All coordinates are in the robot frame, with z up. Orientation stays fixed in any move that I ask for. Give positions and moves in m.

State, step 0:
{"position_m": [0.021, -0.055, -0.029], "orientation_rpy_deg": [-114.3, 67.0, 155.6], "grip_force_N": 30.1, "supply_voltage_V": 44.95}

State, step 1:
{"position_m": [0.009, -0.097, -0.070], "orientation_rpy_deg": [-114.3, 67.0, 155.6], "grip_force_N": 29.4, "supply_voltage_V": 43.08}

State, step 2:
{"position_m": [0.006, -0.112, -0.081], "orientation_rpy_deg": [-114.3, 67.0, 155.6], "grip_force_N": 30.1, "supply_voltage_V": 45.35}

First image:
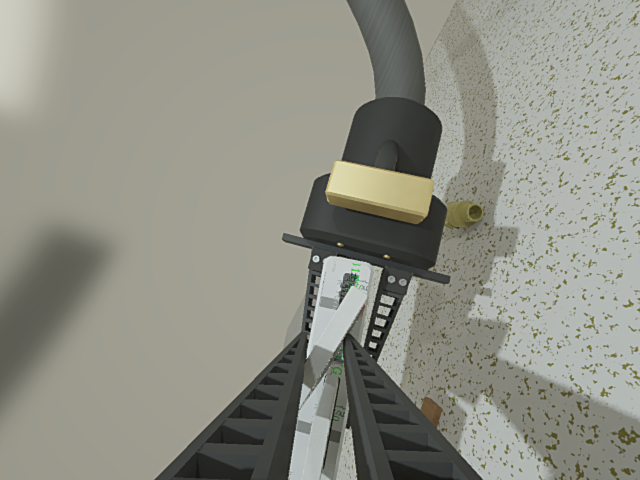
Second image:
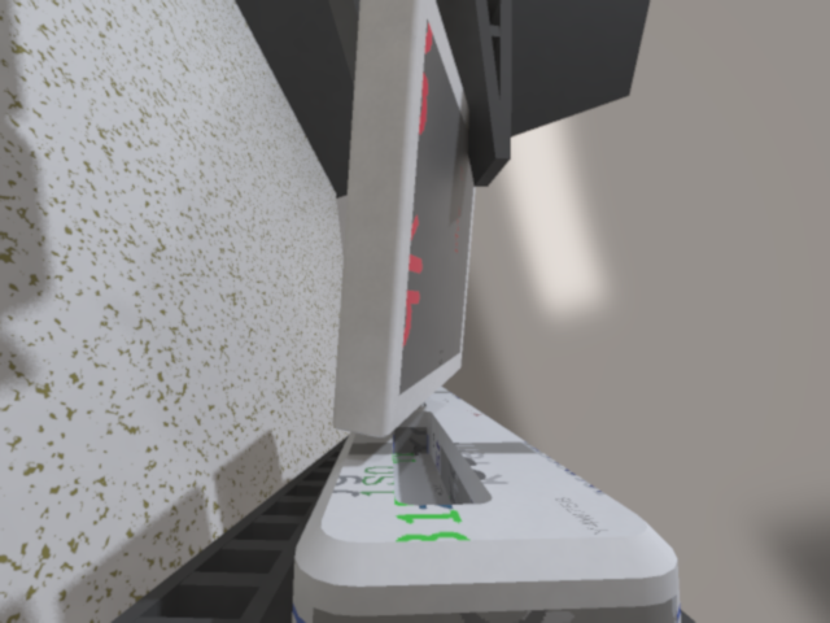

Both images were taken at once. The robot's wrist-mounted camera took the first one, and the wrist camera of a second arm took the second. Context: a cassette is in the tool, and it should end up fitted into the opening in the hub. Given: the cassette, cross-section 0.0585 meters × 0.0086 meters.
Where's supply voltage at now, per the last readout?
45.35 V

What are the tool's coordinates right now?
[0.006, -0.112, -0.081]

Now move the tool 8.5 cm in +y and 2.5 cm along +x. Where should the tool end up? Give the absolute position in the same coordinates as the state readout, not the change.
[0.031, -0.027, -0.081]
